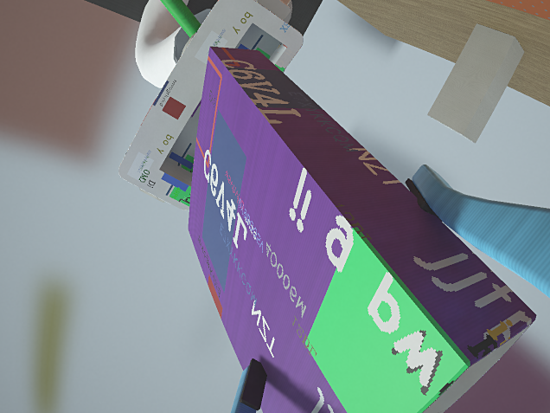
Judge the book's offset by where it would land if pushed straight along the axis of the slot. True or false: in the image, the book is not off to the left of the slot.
False

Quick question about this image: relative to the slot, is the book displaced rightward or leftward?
It's displaced leftward.

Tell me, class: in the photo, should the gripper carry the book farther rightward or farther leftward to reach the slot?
It should carry it farther rightward.

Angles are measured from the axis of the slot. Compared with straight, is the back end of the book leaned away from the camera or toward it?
Away from the camera

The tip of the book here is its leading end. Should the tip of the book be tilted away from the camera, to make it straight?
Yes

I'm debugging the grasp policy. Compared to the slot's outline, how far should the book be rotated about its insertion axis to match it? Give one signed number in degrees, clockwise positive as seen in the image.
25°

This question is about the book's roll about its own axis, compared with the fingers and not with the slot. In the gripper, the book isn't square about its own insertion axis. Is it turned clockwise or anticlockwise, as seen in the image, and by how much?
anticlockwise, 25°

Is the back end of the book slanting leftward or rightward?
It slants rightward.

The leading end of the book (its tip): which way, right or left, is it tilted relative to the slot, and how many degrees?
Left, 15°

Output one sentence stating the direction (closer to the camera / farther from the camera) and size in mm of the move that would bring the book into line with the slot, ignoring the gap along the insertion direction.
Move it 7 mm closer to the camera.
